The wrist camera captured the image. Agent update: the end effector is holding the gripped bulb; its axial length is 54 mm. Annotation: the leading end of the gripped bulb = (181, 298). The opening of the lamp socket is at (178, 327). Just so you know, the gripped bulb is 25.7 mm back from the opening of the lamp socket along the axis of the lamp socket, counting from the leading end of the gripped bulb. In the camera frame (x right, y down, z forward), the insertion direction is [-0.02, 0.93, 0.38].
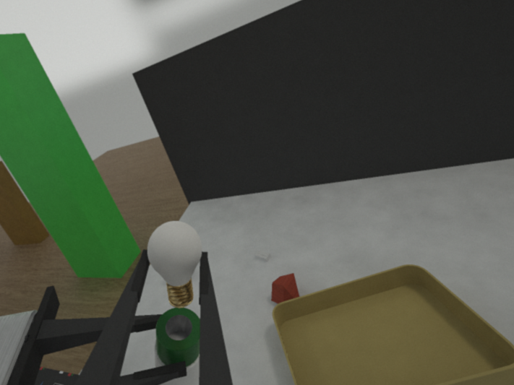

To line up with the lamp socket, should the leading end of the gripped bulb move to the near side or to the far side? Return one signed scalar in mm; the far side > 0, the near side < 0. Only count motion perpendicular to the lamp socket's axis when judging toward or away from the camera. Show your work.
Leading end at (181, 298), lamp socket at (178, 327)
Gap along the axis ≈ 25.7 mm
Pushed straight in, it lands at (181, 325)
Its miss has a component of 1.2 px to the far side
Scale that way ≈ 1.37 px/mm
Offset = 1.2 / 1.37 = 0.9 mm
So: -0.9

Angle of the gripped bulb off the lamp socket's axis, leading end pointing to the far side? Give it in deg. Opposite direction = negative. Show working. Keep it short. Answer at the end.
Leading end at (181, 298)
50 mm back along its center line: (172, 230)
If it were straight, that would be at (181, 237)
The difference has a component of 7.5 px to the far side
At about 1.06 px/mm, that's 7.5 / 1.06 = 7.1 mm
Its rear end leans asin(7.1 / 50) = 8° that way, so its leading end points to the near side
So: -8

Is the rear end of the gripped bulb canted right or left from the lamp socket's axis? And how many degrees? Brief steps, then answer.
Leading end at (181, 298)
50 mm back along its center line: (172, 230)
If it were straight, that would be at (181, 237)
The difference has a component of 9.0 px left
At about 1.66 px/mm, that's 9.0 / 1.66 = 5.4 mm
Its rear end leans asin(5.4 / 50) = 6° that way, so its leading end points right
So: 6° left

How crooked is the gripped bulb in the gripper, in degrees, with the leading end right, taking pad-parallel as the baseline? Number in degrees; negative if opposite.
7

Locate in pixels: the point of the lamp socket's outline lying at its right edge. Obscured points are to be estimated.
(192, 326)

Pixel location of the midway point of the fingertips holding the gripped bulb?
(175, 255)

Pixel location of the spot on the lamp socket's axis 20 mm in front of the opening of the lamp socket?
(178, 306)

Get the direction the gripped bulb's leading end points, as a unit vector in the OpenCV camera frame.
[0.09, 0.96, 0.25]
